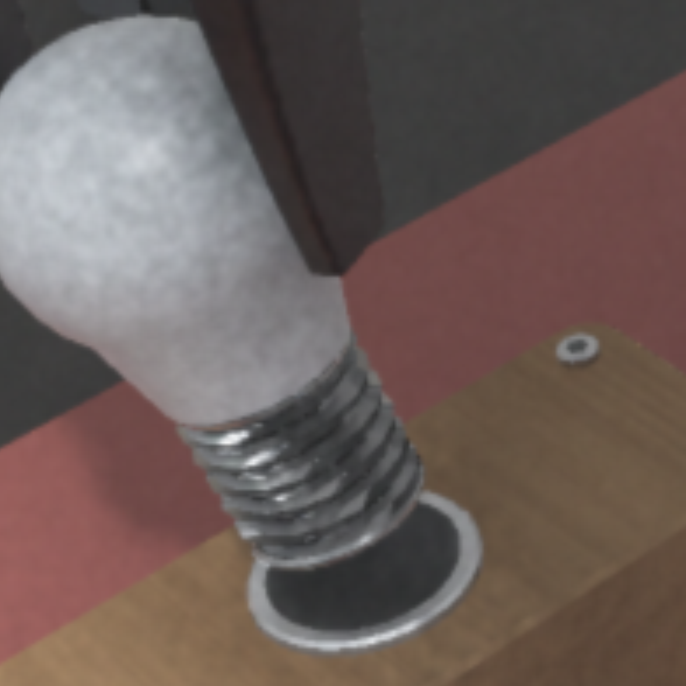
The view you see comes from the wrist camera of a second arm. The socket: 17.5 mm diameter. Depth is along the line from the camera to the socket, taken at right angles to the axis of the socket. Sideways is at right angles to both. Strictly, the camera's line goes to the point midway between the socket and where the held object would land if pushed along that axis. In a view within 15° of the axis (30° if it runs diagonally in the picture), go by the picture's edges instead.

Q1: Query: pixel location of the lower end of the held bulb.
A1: [341, 512]

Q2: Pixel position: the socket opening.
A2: [363, 562]

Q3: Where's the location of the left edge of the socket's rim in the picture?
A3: [266, 594]

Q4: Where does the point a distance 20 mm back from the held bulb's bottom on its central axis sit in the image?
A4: [239, 333]

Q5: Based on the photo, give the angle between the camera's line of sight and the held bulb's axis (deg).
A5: 60

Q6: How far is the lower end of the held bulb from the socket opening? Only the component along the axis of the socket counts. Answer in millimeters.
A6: 6 mm

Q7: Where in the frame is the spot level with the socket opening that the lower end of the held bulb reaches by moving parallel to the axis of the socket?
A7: [357, 560]

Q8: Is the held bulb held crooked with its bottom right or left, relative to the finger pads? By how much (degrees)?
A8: 13 degrees right

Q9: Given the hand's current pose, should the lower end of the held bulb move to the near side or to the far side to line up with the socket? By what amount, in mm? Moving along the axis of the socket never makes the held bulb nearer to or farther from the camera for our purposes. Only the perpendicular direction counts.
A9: 1 mm to the near side

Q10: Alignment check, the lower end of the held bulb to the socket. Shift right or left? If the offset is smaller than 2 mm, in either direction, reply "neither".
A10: neither

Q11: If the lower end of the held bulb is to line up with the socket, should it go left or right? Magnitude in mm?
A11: 0 mm

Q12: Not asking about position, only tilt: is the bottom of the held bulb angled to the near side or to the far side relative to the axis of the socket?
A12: near side

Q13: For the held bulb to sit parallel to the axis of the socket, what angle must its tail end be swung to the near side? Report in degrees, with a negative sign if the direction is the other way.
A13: 8
